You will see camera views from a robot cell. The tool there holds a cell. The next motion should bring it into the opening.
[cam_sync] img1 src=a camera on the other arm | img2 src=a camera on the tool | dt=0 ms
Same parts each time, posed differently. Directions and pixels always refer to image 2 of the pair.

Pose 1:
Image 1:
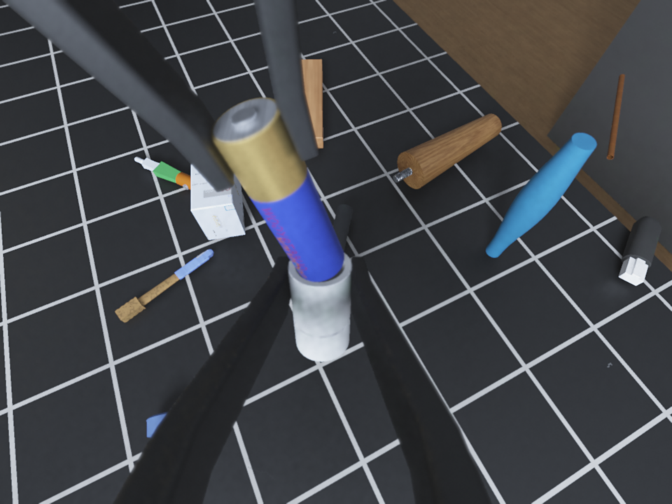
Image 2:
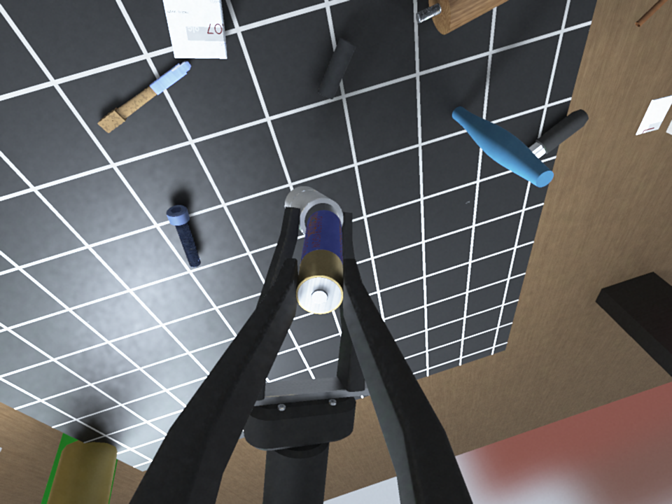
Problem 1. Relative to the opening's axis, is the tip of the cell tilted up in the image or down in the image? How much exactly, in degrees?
11° up
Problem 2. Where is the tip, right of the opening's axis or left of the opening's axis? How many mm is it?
0 mm
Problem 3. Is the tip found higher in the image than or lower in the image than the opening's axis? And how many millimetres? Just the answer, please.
2 mm lower
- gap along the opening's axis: 4 mm

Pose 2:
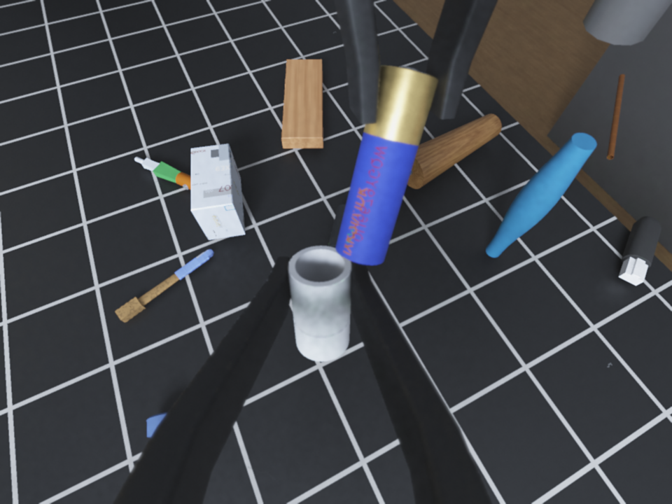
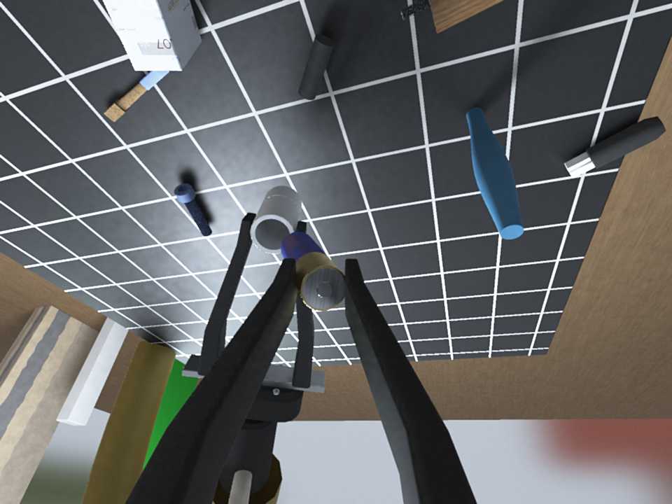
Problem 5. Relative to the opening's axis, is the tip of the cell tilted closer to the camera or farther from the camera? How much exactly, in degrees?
18° farther
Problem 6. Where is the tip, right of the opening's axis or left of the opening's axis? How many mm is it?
17 mm right
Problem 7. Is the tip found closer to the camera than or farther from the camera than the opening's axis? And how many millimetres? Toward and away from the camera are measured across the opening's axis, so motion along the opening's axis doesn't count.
0 mm
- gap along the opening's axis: 8 mm

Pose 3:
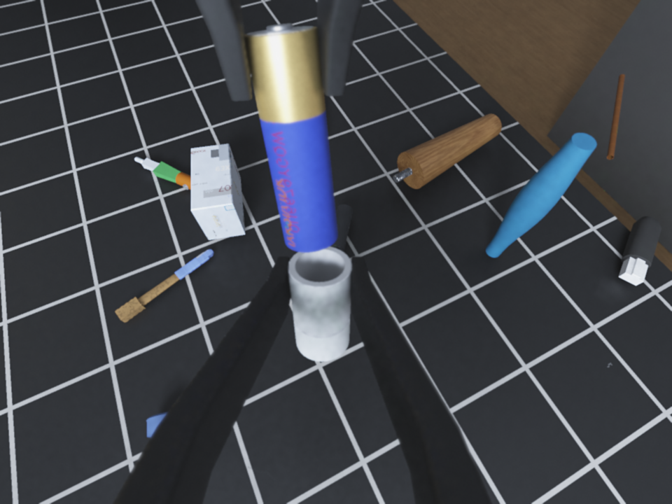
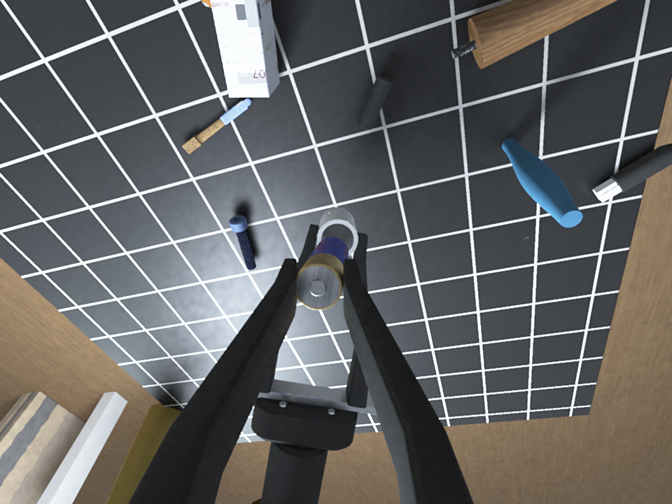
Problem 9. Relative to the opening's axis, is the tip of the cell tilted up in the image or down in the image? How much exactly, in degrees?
4° down
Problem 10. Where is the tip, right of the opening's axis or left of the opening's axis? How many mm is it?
4 mm left
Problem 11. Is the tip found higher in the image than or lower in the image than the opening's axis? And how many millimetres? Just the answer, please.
4 mm lower
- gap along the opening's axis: 19 mm

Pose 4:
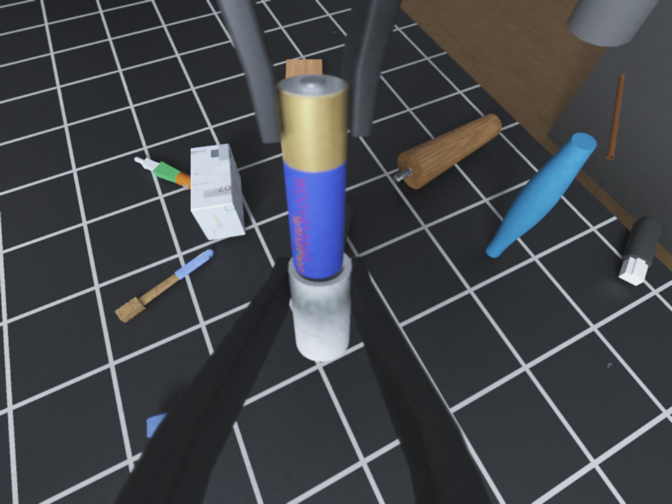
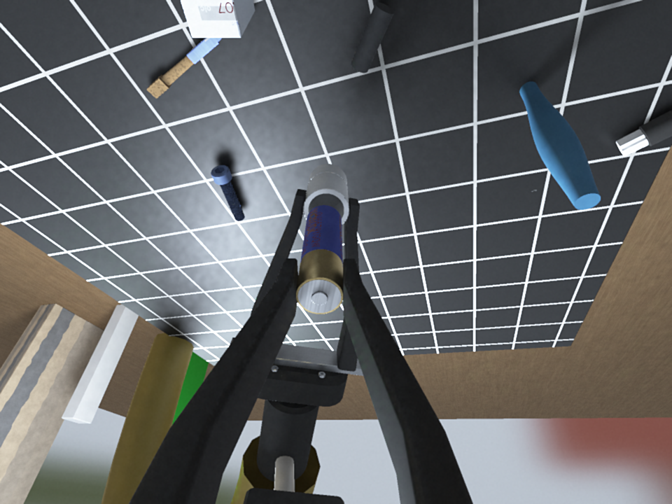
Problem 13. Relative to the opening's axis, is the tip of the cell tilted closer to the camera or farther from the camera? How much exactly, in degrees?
3° closer
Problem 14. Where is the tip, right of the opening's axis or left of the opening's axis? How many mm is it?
1 mm left
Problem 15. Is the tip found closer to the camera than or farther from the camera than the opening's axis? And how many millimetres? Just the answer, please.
4 mm farther
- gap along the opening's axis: 6 mm
